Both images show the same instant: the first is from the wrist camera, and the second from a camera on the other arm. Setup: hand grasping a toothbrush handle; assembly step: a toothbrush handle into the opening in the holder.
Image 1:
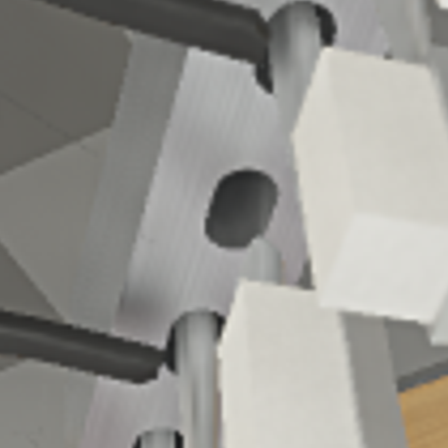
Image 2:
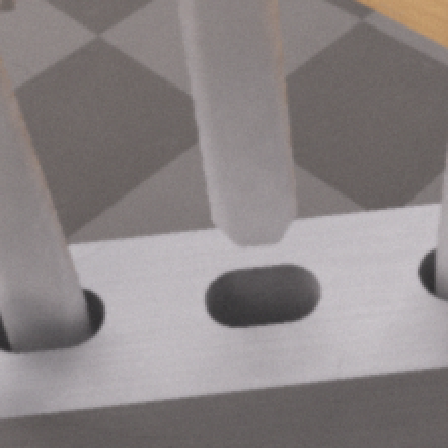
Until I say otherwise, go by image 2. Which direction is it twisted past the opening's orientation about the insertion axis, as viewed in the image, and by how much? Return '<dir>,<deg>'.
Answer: clockwise,3
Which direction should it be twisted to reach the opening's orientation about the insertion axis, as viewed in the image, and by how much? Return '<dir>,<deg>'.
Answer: counterclockwise,3
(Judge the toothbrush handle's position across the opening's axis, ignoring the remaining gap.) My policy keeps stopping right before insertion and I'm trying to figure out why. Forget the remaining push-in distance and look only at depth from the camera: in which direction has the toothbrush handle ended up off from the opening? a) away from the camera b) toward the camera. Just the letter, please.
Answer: a
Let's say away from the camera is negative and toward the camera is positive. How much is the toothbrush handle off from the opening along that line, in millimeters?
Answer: -1.6 mm
